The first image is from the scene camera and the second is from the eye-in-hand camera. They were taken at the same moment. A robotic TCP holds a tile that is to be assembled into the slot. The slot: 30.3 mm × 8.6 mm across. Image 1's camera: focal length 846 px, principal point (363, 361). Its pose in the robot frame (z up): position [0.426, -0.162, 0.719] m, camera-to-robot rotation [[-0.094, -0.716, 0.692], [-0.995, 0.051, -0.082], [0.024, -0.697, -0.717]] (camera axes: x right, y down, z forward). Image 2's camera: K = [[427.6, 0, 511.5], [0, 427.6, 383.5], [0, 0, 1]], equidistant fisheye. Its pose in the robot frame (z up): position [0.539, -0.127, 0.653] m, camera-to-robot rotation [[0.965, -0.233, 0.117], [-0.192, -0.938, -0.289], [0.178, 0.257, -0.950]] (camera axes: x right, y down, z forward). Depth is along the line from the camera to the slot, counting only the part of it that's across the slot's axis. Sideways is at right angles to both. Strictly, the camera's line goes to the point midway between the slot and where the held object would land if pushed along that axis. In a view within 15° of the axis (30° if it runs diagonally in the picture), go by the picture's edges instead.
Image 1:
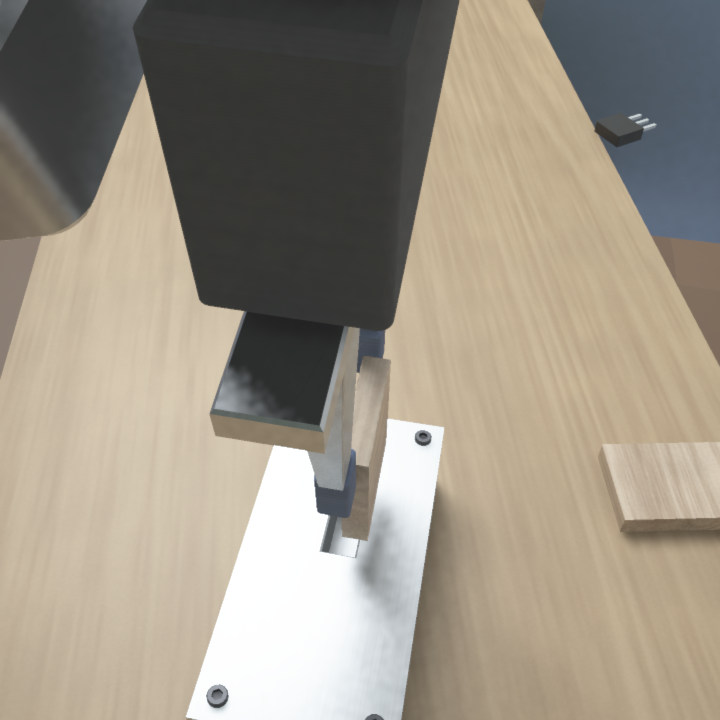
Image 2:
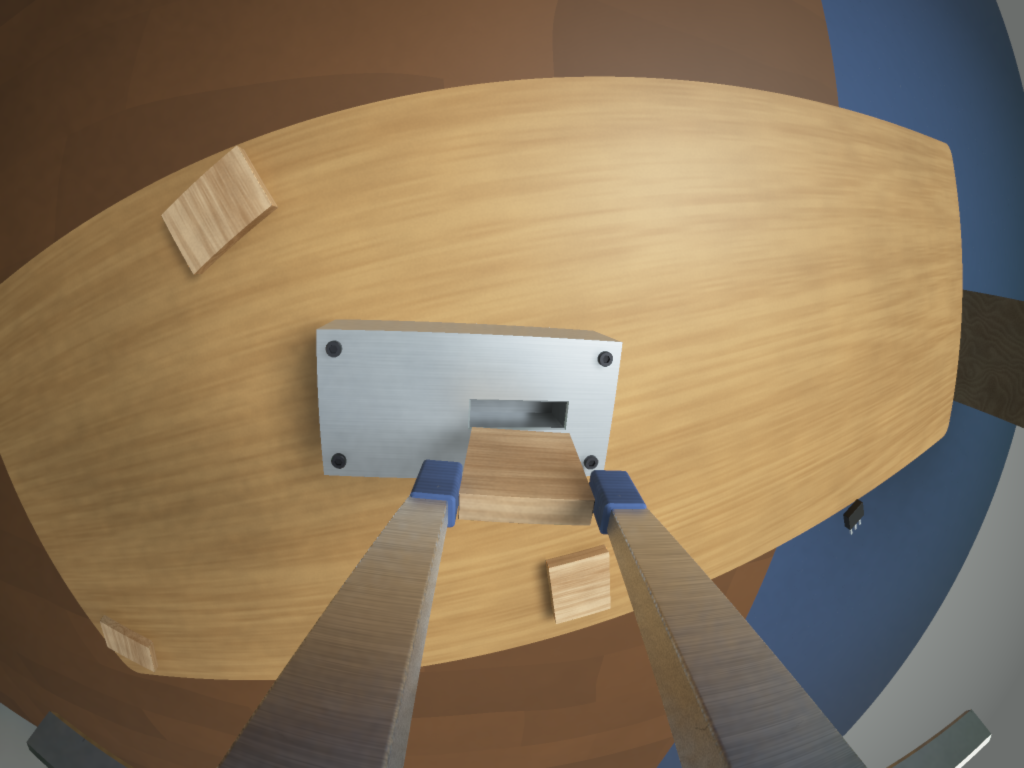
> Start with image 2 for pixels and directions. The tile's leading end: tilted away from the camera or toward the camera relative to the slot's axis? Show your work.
Leading end at (520, 440)
30 mm back along its center line: (524, 491)
If it were straight, that would be at (546, 490)
The difference has a component of 8.6 px toward the camera
At about 3.73 px/mm, that's 8.6 / 3.73 = 2.3 mm
Its tail end leans asin(2.3 / 30) = 4° that way, so its leading end points away from the camera
Answer: Away
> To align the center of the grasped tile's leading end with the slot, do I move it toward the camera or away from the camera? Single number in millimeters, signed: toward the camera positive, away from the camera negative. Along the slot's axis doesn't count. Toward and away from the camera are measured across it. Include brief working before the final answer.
Image 2: leading end at (520, 440), slot at (519, 415)
Image 1: leading end at (365, 488), slot at (349, 504)
Let g be the gap along the axis, d the offset away from image 2's camera, and s the offset to the right in image 2
s ≈ -3.4 mm
In image 2 it looks 6.4 mm out along the axis: 0.38 g + 0.93 d + 0.03 s = 6.4
In image 1 it looks 4.1 mm out along the axis: 0.57 g + 0.3 d + 0.76 s = 4.1
Solving: g = 10.3 mm, d = 2.8 mm
Answer: +2.8
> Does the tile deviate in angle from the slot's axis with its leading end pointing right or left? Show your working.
Leading end at (520, 440)
30 mm back along its center line: (524, 491)
If it were straight, that would be at (546, 490)
The difference has a component of 19.0 px left
At about 4.44 px/mm, that's 19.0 / 4.44 = 4.3 mm
Its tail end leans asin(4.3 / 30) = 8° that way, so its leading end points right
Answer: Right
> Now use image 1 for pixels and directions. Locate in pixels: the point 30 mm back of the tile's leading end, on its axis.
(365, 428)
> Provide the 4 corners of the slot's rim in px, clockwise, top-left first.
(344, 457), (374, 462), (354, 556), (321, 550)
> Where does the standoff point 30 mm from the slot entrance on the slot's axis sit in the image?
(350, 432)
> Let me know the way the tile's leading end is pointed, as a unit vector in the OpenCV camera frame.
[0.00, 0.57, 0.82]
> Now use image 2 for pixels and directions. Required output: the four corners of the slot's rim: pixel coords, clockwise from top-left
(470, 400), (567, 402), (564, 428), (469, 427)
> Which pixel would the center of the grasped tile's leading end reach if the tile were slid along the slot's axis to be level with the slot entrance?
(513, 427)
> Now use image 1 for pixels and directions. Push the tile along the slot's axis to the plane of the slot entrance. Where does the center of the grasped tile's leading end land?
(364, 511)
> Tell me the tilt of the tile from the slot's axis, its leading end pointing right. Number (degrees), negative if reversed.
+1
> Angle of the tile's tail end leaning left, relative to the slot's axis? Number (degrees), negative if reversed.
+1
